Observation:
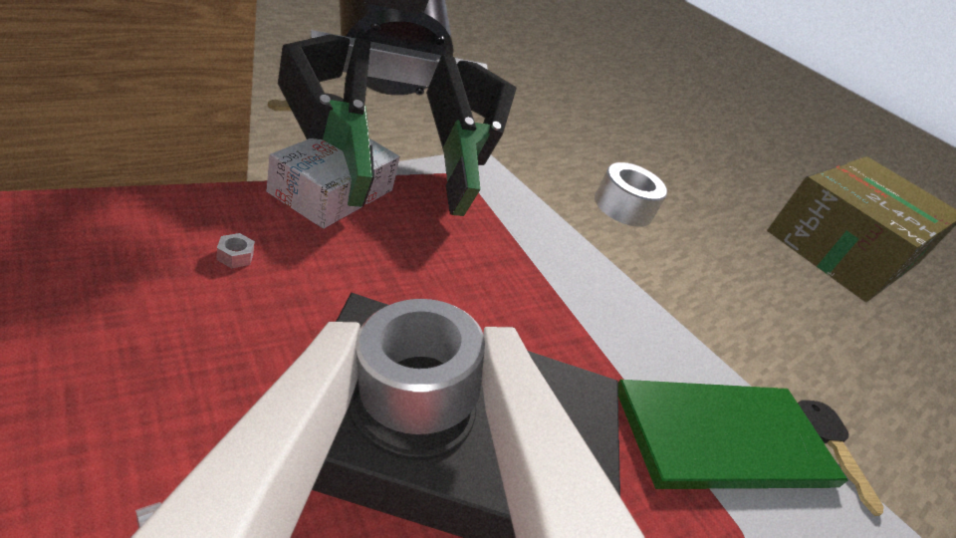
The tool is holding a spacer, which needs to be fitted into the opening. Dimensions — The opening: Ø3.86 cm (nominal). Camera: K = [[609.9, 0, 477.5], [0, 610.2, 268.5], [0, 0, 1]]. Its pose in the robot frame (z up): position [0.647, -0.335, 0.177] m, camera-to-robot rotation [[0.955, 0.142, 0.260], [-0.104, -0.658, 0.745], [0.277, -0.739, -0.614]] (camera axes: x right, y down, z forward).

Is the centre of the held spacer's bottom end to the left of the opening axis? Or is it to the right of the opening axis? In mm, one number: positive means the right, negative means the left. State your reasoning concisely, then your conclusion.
Leading end at [420, 384], opening at [413, 397]
Gap along the axis ≈ 6.5 mm
Pushed straight in, it lands at [416, 396]
Its miss has a component of 2.0 px to the right
Scale that way ≈ 3.11 px/mm
Offset = 2.0 / 3.11 = 0.6 mm
Final answer: 0.6

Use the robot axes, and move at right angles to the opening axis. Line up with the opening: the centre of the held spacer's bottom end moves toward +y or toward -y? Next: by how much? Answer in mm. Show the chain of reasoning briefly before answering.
Move to the right ≈ -0.6 mm, along [0.96, -0.29, 0.00]
Move away from the viewer ≈ -0.8 mm, along [0.29, 0.96, 0.00]
y: -0.6 × -0.29 + -0.8 × 0.96 = -0.6 mm
Final answer: 0.6 mm -y

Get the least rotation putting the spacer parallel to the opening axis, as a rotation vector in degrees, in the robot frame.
[3, 12, 0]

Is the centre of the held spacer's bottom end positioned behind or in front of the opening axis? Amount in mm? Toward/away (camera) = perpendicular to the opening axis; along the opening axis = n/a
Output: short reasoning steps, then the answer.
Leading end at [420, 384], opening at [413, 397]
Gap along the axis ≈ 6.5 mm
Pushed straight in, it lands at [416, 396]
Its miss has a component of 2.0 px away from the viewer
Scale that way ≈ 2.48 px/mm
Offset = 2.0 / 2.48 = 0.8 mm
Final answer: 0.8 mm behind

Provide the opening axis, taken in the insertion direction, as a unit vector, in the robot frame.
[0.00, 0.00, -1.00]

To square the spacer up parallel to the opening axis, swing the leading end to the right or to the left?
Left

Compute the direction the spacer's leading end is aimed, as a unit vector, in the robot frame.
[0.21, -0.05, -0.98]

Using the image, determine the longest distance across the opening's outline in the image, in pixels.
120

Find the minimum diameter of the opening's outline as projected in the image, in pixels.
96

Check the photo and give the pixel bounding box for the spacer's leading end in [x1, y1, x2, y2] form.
[359, 341, 480, 433]

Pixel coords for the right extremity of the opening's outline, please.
[470, 417]

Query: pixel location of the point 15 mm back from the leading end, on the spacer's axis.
[420, 350]

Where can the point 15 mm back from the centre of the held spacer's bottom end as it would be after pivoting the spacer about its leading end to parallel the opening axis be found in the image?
[431, 353]
